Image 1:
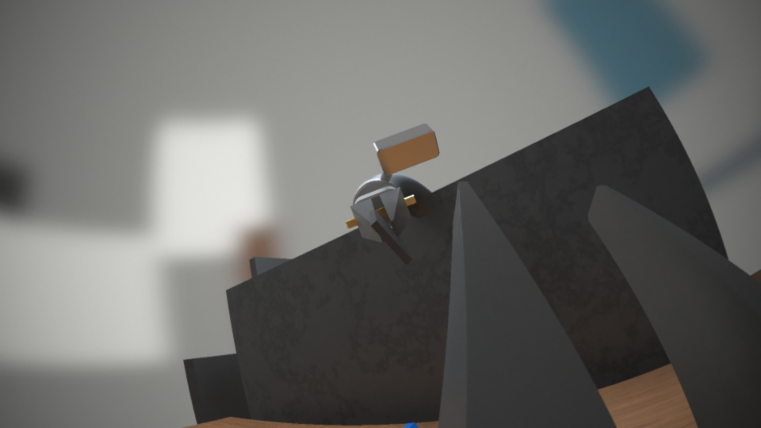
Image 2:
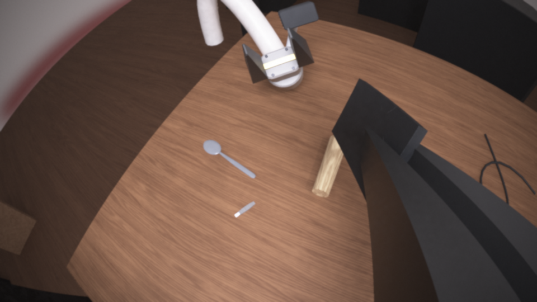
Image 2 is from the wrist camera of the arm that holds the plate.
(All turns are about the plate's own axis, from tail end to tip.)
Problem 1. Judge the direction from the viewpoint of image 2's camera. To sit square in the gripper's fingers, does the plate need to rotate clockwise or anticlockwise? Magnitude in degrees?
21 degrees anticlockwise
